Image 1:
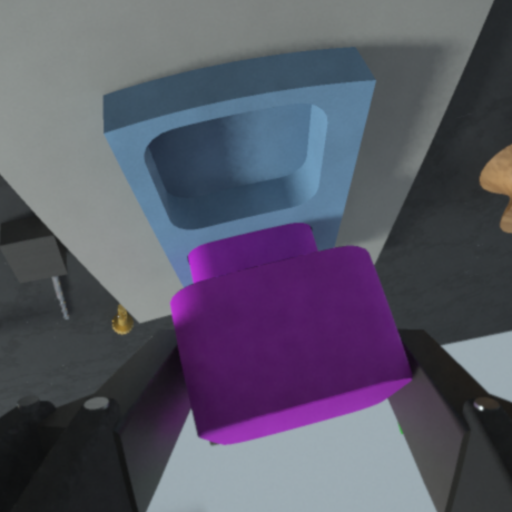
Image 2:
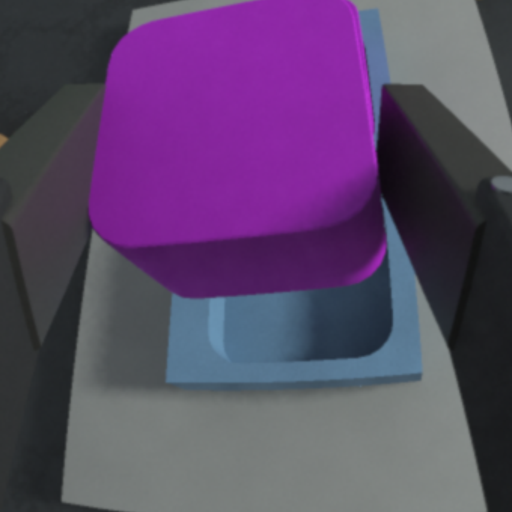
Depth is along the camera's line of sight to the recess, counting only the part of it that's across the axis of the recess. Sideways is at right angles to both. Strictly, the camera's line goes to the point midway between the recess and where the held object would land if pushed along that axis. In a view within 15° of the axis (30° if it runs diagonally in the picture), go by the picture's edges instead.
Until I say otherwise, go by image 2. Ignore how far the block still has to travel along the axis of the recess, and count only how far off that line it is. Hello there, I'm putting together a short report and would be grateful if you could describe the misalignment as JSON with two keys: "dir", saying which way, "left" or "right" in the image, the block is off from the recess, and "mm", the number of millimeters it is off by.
{"dir": "right", "mm": 3.2}
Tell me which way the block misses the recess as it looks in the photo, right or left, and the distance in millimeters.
Right, 3.2 millimeters
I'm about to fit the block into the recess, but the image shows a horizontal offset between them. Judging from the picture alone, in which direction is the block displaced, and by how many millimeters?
Right, 3.2 mm.
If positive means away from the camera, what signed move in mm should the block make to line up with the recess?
-6.0 mm
